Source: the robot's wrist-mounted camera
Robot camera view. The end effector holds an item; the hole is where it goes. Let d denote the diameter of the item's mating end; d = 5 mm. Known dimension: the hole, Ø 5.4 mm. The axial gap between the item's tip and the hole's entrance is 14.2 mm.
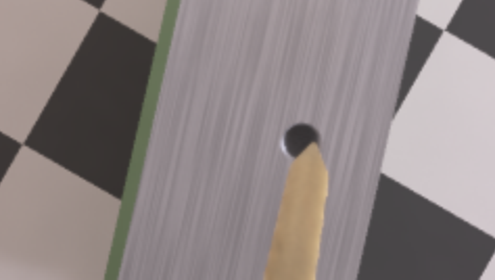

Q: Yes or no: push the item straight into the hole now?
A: No. Swing the item's back end 10.1° right, pivoting on its tip. Shift the item 2 mm left and 6 mm away from the camera. Then push it straight in.

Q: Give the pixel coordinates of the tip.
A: (314, 145)

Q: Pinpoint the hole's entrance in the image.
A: (301, 143)

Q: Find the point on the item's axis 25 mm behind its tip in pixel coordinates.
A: (290, 273)

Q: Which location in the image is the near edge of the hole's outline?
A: (299, 125)

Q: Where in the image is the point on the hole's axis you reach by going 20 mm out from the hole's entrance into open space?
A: (311, 220)

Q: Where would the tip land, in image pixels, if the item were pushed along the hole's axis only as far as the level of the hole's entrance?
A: (306, 99)

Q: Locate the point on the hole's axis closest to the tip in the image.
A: (308, 195)

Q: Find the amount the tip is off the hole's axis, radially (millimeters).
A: 7 mm
